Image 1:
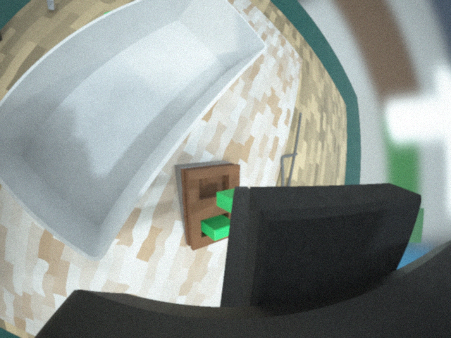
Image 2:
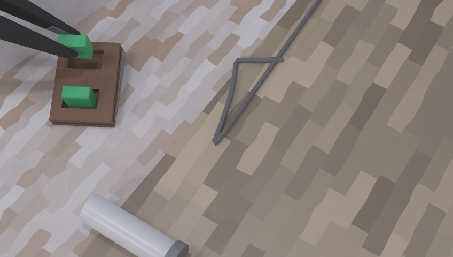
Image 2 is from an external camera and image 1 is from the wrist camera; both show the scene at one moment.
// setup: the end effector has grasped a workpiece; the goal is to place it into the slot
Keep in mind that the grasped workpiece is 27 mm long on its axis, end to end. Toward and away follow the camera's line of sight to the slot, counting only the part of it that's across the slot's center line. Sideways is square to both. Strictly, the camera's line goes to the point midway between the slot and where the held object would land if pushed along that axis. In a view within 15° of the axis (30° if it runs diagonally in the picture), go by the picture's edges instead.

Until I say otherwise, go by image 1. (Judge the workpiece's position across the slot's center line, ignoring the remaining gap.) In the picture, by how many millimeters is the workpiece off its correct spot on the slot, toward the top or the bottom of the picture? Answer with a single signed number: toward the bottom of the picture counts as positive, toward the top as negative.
+2.6 mm
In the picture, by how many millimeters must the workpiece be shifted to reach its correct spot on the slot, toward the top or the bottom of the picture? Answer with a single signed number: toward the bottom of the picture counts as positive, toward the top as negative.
-2.6 mm
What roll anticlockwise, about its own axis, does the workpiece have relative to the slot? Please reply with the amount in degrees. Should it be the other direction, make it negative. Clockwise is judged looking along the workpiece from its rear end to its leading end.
0
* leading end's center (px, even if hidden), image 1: (228, 195)
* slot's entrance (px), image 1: (214, 187)
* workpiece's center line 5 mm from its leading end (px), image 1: (232, 197)
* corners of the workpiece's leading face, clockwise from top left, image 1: (216, 192), (239, 187), (238, 198), (216, 204)
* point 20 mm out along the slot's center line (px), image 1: (228, 192)
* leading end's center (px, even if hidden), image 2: (79, 52)
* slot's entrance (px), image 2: (85, 59)
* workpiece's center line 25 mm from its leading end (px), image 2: (72, 41)
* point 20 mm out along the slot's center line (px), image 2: (80, 50)
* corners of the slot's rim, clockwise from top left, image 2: (69, 48), (103, 50), (101, 69), (66, 67)
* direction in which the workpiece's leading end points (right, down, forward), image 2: [0.02, 0.29, 0.96]
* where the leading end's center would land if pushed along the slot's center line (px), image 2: (84, 61)
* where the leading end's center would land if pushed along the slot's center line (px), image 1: (214, 189)
